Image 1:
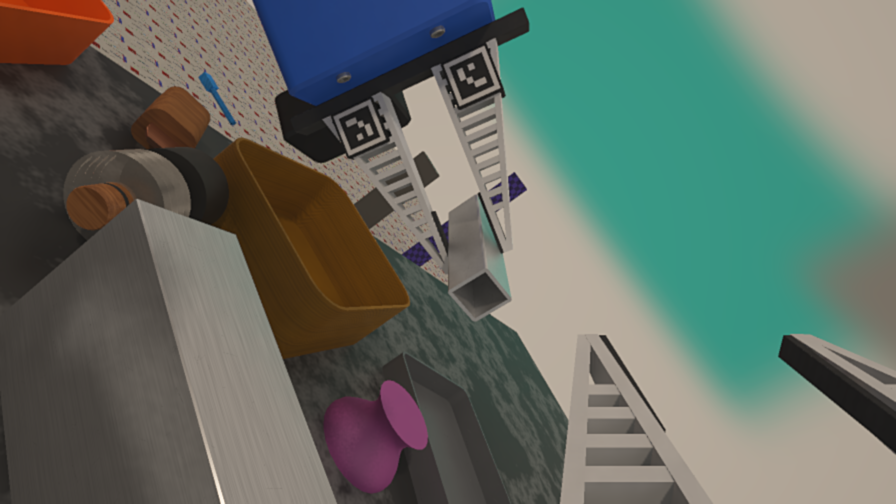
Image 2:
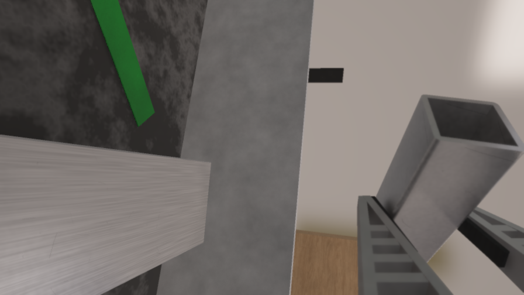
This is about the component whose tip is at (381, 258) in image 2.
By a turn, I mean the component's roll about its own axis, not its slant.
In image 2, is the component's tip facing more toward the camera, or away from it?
Away

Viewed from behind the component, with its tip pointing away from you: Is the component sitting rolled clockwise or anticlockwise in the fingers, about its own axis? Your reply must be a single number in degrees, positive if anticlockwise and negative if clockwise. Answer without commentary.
-12
